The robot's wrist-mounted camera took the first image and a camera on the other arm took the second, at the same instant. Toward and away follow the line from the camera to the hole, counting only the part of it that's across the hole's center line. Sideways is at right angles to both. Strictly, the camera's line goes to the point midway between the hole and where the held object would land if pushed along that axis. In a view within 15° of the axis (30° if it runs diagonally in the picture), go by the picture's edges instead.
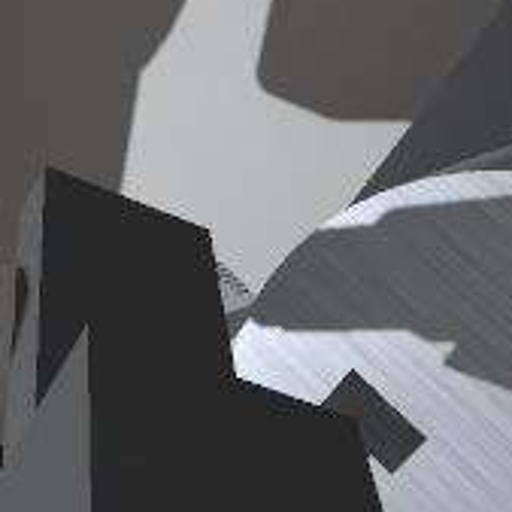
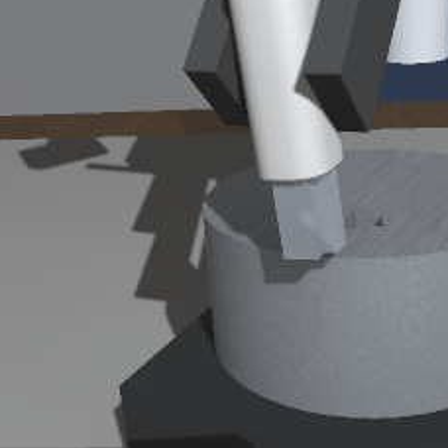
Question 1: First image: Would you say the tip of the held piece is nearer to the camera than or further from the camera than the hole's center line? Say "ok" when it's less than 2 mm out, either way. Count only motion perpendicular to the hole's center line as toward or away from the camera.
Further
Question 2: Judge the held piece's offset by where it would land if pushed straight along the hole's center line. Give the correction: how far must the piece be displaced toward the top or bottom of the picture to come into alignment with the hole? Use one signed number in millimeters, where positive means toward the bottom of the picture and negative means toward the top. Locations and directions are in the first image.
+24.0 mm
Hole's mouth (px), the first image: (372, 421)
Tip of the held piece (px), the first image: (217, 289)
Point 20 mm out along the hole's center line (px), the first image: (297, 479)
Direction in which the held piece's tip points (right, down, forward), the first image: [0.58, -0.16, 0.80]
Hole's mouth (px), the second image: (361, 219)
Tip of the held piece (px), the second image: (313, 248)
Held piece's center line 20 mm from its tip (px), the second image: (297, 142)
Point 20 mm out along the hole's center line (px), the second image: (359, 125)
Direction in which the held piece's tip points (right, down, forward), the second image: [0.17, 0.93, 0.31]
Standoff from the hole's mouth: 3.4 mm
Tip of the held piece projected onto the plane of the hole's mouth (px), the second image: (314, 265)
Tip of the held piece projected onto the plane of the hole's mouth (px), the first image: (230, 284)
